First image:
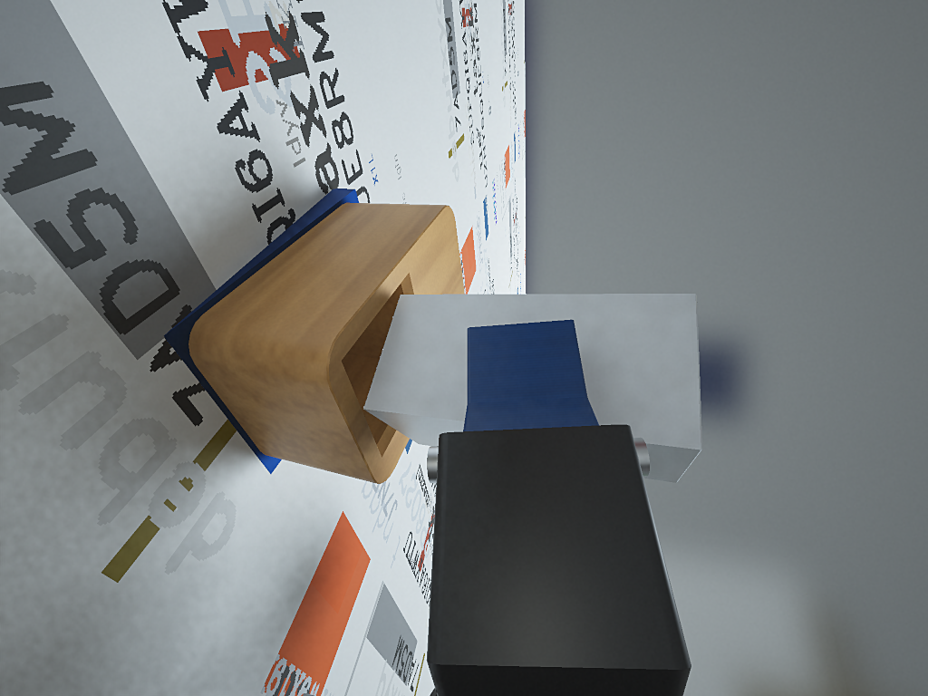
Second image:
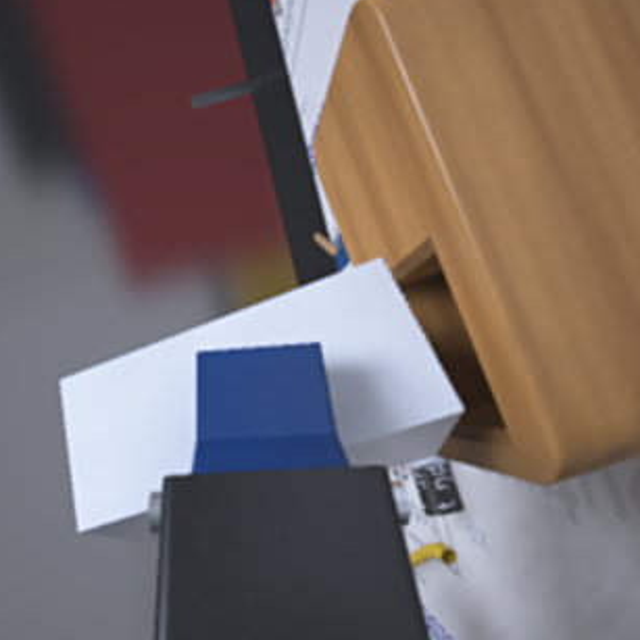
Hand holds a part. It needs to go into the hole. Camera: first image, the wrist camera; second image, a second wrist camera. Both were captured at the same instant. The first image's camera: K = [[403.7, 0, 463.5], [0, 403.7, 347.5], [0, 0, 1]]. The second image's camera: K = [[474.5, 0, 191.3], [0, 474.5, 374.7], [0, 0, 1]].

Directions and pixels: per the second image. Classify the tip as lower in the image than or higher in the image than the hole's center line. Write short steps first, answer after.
Tip at (411, 363), hole at (426, 351)
Gap along the axis ≈ 4.0 mm
Pushed straight in, it lands at (432, 355)
Its miss has a component of 5.7 px toward the bottom of the picture
Scale that way ≈ 5.46 px/mm
Offset = 5.7 / 5.46 = 1.0 mm
Final answer: Lower

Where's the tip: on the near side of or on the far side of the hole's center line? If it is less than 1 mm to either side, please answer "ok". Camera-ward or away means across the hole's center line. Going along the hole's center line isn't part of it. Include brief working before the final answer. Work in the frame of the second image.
The second image: tip at (411, 363), hole at (426, 351)
The first image: tip at (409, 373), hole at (395, 364)
Let g be the gap along the axis, d the offset away from the second image's camera, and s the offset downward in the second image
s ≈ 1.0 mm
In the second image it looks 3.1 mm out along the axis: 0.93 g + 0.37 d = 3.1
In the first image it looks 3.8 mm out along the axis: 0.89 g - 0.34 d - 0.29 s = 3.8
Solving: g = 4.0 mm, d = -1.6 mm
Final answer: Near side

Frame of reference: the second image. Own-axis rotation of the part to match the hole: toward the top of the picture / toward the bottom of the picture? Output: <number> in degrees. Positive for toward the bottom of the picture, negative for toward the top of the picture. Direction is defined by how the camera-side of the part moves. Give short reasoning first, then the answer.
Across its tip, its midline runs from (379, 300) to (448, 436)
Matched to the hole, that would run from (382, 289) to (440, 438)
So it's rolled about 22° toward the top of the picture
Final answer: 22

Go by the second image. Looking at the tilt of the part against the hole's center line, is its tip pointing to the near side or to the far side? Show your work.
If it were straight, the part would be seen about 70° from end-on
It's seen about 77° from end-on
Its tail end leans 77 - 70 = 7° to the far side, so its tip points to the near side
Final answer: Near side
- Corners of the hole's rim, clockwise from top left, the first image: (407, 282), (426, 366), (383, 446), (349, 361)
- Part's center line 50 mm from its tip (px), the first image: (617, 390)
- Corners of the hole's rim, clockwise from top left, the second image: (374, 294), (429, 252), (502, 434), (424, 424)
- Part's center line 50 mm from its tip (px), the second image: (162, 447)
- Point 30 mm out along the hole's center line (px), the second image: (273, 404)
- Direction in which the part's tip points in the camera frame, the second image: [0.92, -0.34, -0.18]
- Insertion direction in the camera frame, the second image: [0.94, -0.33, -0.07]
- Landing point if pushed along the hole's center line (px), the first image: (395, 371)
